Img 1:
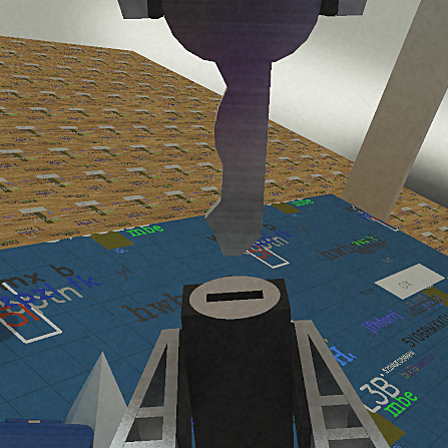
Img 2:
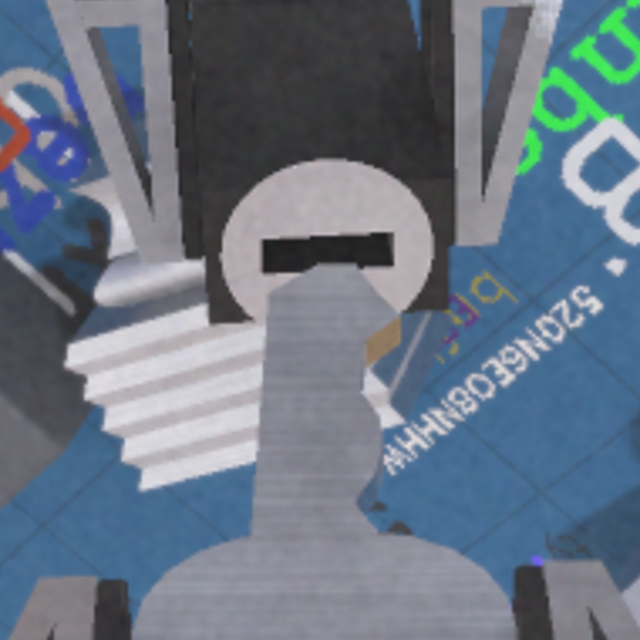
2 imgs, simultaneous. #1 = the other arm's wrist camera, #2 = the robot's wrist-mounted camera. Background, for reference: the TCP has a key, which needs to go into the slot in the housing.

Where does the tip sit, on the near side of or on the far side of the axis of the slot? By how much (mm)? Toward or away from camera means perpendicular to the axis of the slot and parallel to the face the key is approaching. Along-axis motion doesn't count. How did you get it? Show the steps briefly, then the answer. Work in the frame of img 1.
Img 1: tip at (231, 252), slot at (234, 296)
Img 2: tip at (336, 279), slot at (327, 252)
Let g be the gap along the axis, d the offset away from img 1's camera, and s the offset to the right in img 1
s ≈ 0.0 mm
In img 1 it looks 6.4 mm out along the axis: 0.88 g + 0.47 d = 6.4
In img 2 it looks 1.7 mm out along the axis: 0.53 g + 0.84 d - 0.08 s = 1.7
Solving: g = 9.3 mm, d = -3.9 mm
=> Near side, 3.9 mm
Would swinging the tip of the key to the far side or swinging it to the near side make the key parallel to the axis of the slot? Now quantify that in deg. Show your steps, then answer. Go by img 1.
Tip at (231, 252)
30 mm back along its center line: (239, 30)
If it were straight, that would be at (217, 31)
The difference has a component of 0.7 px to the far side
At about 0.91 px/mm, that's 0.7 / 0.91 = 0.8 mm
Its tail end leans asin(0.8 / 30) = 2° that way, so its tip points to the near side
=> Far side, 2°
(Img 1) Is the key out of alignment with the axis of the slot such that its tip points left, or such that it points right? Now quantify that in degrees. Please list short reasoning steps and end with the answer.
Tip at (231, 252)
30 mm back along its center line: (239, 30)
If it were straight, that would be at (217, 31)
The difference has a component of 23.0 px right
At about 8.03 px/mm, that's 23.0 / 8.03 = 2.9 mm
Its tail end leans asin(2.9 / 30) = 6° that way, so its tip points left
=> Left, 6°
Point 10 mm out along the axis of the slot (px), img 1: (230, 237)
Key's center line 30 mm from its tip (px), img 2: (326, 601)
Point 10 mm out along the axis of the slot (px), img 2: (339, 336)
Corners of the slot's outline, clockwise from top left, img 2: (260, 239), (393, 231), (393, 266), (261, 274)
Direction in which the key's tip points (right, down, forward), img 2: [0.01, -0.63, 0.78]
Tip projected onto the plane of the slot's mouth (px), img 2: (326, 204)
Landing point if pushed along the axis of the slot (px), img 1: (235, 307)
